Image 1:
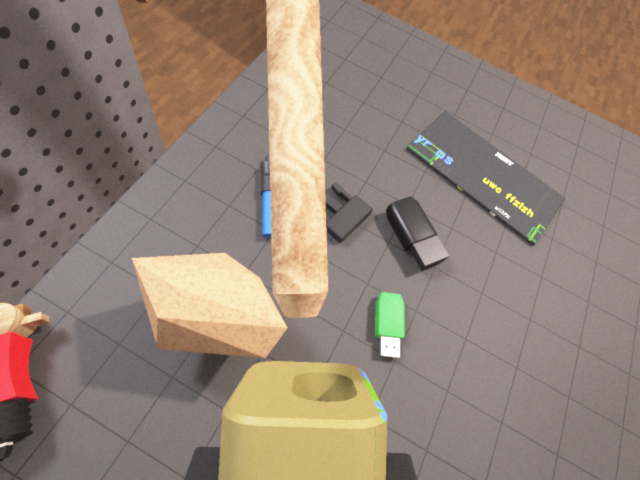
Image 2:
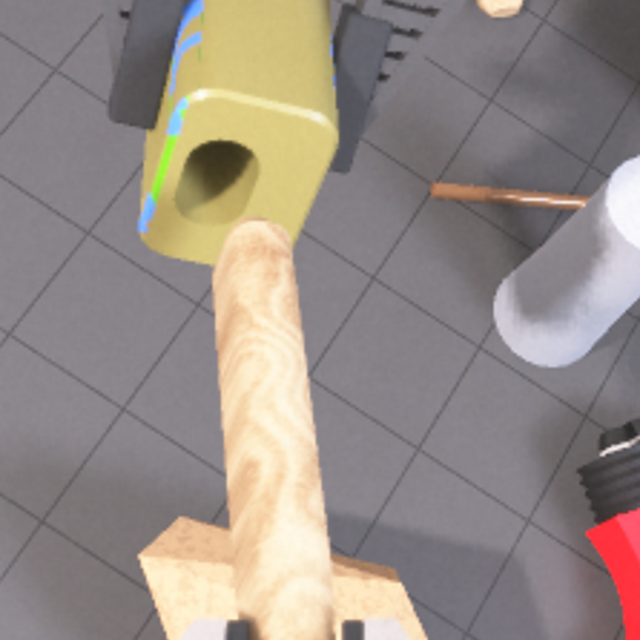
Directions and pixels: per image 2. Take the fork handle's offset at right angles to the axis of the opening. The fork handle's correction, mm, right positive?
-4.7 mm
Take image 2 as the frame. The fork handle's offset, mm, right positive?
4.7 mm
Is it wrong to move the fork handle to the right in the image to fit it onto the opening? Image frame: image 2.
Yes
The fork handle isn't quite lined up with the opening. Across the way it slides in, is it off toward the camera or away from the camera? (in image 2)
toward
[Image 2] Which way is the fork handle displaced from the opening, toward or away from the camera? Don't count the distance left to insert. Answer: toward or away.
toward
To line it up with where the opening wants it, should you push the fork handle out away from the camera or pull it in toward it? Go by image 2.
Push out
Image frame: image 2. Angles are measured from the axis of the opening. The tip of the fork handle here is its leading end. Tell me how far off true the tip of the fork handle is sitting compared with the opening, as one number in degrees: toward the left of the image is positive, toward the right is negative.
4°
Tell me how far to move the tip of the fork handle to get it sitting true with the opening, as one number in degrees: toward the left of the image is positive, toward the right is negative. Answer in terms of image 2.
-4°
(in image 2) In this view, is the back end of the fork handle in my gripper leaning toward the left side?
No
